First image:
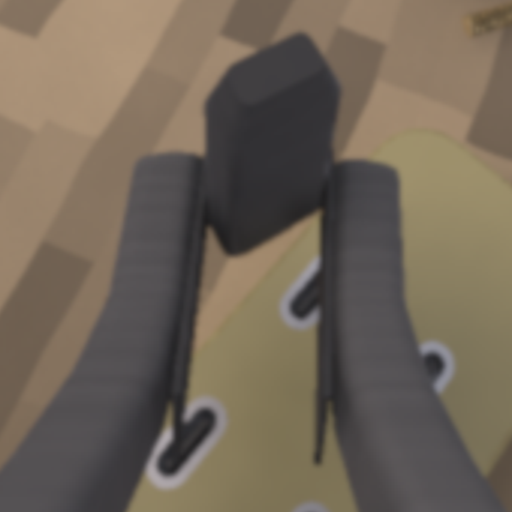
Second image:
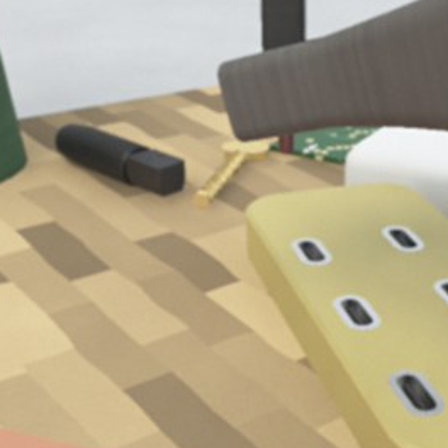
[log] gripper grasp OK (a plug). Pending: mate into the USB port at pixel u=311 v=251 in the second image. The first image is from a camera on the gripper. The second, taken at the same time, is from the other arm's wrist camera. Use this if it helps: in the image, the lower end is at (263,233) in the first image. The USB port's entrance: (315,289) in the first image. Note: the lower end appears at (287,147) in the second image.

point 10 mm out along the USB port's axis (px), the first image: (317,266)
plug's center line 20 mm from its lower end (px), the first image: (268,164)
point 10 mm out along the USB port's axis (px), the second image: (311,199)
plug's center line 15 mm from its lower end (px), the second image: (285,56)
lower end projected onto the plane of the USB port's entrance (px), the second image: (289,265)
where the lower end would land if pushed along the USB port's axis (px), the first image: (265,287)
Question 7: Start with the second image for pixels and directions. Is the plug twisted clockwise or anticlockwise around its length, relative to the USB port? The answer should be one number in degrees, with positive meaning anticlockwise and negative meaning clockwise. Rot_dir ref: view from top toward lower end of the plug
-18
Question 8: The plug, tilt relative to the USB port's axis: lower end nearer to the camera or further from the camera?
nearer
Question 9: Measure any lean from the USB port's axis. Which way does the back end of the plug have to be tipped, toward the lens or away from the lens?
Toward the lens
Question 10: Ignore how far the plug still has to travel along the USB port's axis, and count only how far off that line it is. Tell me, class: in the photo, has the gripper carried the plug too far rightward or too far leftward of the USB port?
It has carried it too far leftward.
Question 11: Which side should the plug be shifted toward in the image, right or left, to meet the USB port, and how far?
Right, 3.9 mm
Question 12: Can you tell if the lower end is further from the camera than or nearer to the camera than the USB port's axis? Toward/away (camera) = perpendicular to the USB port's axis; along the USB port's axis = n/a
nearer
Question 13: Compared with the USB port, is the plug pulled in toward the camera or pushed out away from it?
Pulled in
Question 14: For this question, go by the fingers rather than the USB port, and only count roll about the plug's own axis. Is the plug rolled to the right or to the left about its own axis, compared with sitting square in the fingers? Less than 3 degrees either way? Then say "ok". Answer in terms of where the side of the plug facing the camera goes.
right
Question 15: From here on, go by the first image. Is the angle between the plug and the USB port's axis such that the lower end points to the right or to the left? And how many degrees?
2 degrees left
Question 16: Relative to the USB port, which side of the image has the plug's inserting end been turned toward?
Left
